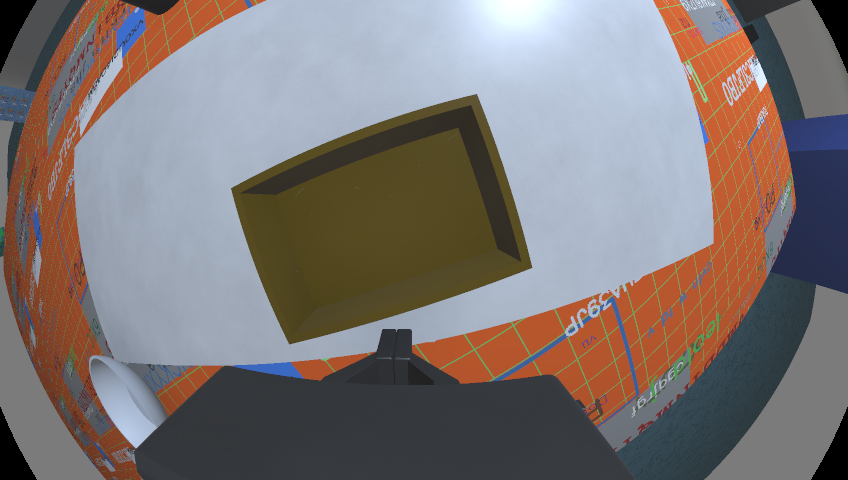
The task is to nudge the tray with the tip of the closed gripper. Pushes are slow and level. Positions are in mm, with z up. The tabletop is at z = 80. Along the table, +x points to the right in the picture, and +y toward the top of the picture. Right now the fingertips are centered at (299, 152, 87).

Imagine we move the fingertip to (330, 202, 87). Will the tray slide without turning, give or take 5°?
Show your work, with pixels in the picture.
The push goes from (397, 344) to (457, 254).
In the picture, it goes mostly up.
The center of mass is at (379, 221).
The push's line passes right of the center of mass.
Pushing up, right of the center of mass, turns it counterclockwise.
Answer: No.

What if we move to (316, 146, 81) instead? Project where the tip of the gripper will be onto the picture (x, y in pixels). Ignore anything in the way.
(429, 348)

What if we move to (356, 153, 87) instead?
(501, 338)

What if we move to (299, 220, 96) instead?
(393, 216)

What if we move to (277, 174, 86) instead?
(354, 306)
